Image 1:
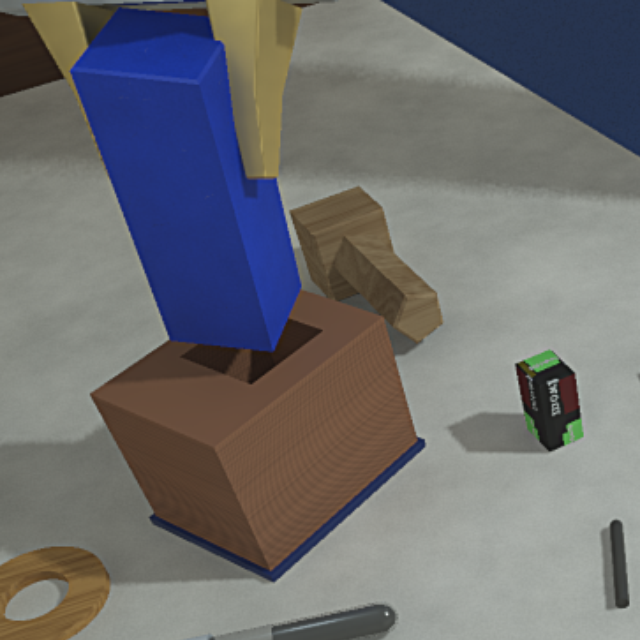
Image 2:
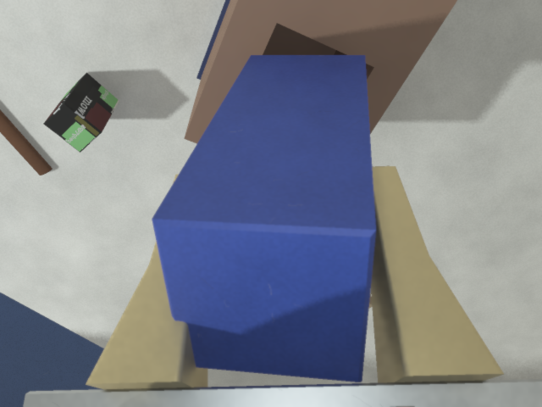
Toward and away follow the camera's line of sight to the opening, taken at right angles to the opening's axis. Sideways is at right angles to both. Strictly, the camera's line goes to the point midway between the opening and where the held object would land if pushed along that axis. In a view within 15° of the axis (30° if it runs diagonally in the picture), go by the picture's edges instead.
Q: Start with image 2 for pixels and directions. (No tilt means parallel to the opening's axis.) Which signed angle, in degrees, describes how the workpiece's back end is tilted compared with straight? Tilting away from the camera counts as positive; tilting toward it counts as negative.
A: -6.0°
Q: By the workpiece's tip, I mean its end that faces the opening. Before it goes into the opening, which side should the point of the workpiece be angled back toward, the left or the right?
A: It should be angled back toward the left.
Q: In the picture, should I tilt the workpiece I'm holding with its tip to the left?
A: Yes
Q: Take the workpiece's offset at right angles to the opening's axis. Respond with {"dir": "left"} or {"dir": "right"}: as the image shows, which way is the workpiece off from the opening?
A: {"dir": "right"}
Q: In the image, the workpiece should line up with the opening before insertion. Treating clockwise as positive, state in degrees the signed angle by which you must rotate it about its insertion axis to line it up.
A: +26.7°
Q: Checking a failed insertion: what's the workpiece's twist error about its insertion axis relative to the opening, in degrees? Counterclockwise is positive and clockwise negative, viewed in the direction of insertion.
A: 26.7°
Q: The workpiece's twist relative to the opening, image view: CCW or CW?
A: CCW
